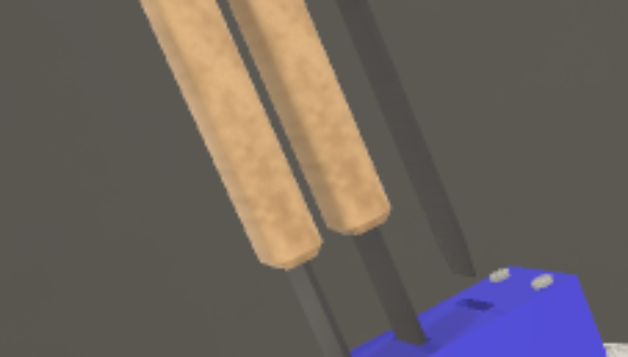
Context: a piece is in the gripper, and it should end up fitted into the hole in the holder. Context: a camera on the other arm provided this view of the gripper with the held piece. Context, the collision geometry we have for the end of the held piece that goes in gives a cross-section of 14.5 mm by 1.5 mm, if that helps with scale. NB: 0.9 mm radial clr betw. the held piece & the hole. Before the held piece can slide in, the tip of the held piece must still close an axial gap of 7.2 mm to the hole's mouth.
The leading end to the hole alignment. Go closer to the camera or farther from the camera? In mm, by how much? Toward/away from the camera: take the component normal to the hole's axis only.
Hard to tell from this view: somewhere between 8 mm closer and 2 mm farther. A closer look or another angle would help.

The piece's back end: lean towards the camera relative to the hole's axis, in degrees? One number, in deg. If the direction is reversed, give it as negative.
0

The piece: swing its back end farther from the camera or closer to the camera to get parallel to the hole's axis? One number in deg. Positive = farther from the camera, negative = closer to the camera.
0

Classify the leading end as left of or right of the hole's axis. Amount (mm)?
1 mm right

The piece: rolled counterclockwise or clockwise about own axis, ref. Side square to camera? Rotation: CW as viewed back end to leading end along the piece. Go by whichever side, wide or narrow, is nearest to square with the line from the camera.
counterclockwise

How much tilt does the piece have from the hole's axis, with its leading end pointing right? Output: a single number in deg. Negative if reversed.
0

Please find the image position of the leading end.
(464, 274)

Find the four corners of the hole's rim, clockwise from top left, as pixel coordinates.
(452, 304), (464, 298), (496, 304), (484, 311)

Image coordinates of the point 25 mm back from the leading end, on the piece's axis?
(420, 169)

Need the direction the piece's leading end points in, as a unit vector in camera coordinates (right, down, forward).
[0.37, 0.88, 0.28]

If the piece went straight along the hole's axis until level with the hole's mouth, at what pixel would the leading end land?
(476, 303)

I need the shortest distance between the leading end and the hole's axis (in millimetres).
1
